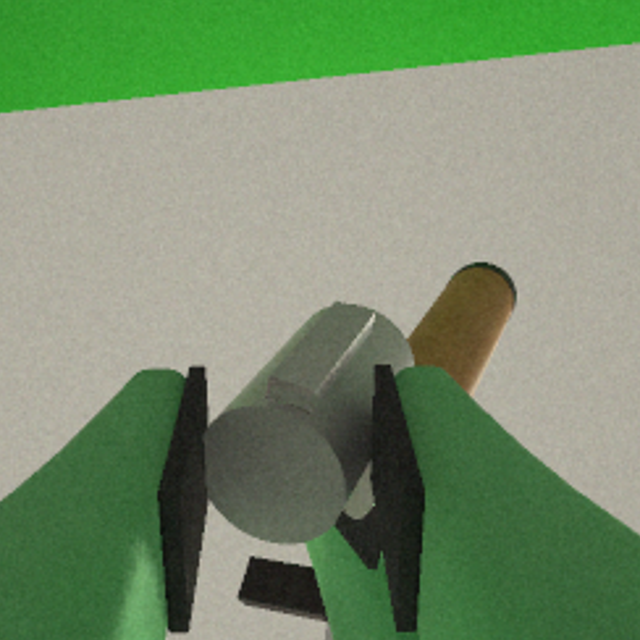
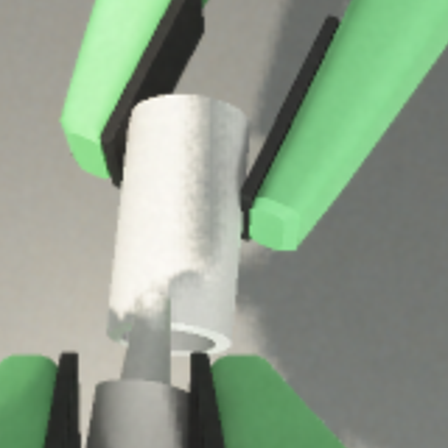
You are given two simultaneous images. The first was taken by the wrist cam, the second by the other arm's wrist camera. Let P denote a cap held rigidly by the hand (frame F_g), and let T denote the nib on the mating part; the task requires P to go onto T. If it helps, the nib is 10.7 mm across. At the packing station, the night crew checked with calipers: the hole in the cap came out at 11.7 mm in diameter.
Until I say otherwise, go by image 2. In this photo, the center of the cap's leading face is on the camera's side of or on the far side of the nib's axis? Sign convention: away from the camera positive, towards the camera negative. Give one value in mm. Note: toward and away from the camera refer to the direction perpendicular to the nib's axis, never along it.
21.6
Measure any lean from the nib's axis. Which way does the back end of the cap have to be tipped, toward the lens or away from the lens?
Away from the lens
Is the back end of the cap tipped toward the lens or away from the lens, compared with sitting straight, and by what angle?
Toward the lens, 4°
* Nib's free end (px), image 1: (355, 508)
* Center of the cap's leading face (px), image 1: (353, 362)
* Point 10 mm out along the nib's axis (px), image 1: (333, 545)
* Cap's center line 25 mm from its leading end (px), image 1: (282, 459)
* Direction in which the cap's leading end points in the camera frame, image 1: [0.36, -0.44, 0.82]
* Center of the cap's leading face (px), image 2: (168, 341)
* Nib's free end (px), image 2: (154, 298)
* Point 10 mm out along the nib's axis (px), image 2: (165, 207)
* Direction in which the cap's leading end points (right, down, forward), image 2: [-0.10, 0.98, -0.14]
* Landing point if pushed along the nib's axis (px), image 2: (166, 359)
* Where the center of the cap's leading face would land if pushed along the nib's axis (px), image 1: (358, 356)
